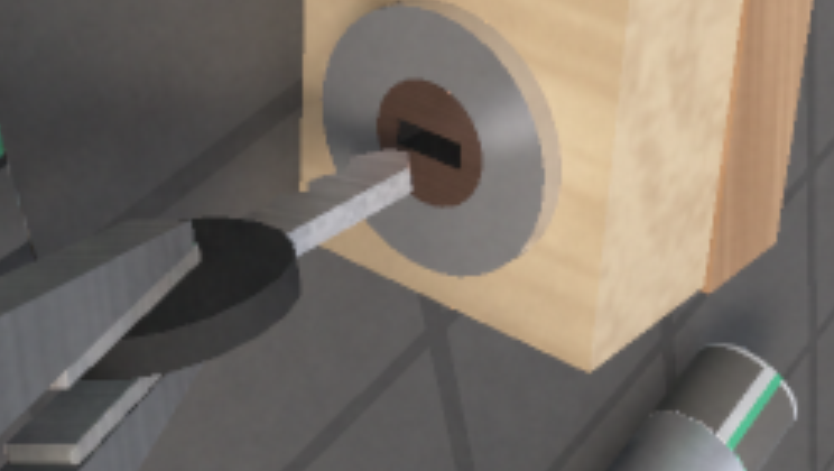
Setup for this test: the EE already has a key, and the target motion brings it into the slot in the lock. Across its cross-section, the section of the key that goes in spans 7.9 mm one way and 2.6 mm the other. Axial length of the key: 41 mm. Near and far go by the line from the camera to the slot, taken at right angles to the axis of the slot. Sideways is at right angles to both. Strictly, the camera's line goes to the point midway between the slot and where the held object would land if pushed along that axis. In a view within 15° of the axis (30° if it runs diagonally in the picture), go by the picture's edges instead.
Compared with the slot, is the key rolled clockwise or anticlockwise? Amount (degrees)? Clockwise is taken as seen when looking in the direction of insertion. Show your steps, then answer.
Across its leading end, its midline runs from (398, 150) to (402, 174)
Matched to the slot, that would run from (401, 151) to (400, 173)
So it's rolled about 12° anticlockwise
Answer: 12° anticlockwise

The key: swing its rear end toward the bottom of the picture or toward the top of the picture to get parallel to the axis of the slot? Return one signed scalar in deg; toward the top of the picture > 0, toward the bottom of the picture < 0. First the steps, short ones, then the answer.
Leading end at (400, 162)
20 mm back along its center line: (248, 244)
If it were straight, that would be at (246, 239)
The difference has a component of 6.0 px toward the bottom of the picture
At about 11.05 px/mm, that's 6.0 / 11.05 = 0.5 mm
Its rear end leans asin(0.5 / 20) = 1° that way, so its leading end points toward the top of the picture
Answer: 1

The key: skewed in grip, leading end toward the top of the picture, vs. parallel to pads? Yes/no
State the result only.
yes

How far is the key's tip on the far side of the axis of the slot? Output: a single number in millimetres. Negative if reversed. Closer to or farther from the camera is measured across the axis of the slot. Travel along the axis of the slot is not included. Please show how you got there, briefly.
Leading end at (400, 162), slot at (429, 143)
Gap along the axis ≈ 3.1 mm
Pushed straight in, it lands at (421, 152)
Its miss has a component of 10.5 px further from the camera
Scale that way ≈ 6.83 px/mm
Offset = 10.5 / 6.83 = 1.5 mm
Answer: 1.5

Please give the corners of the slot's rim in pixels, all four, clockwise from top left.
(398, 117), (461, 144), (460, 170), (397, 143)

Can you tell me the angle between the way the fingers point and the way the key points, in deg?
27

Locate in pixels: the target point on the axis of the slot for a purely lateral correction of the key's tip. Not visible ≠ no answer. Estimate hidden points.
(408, 154)
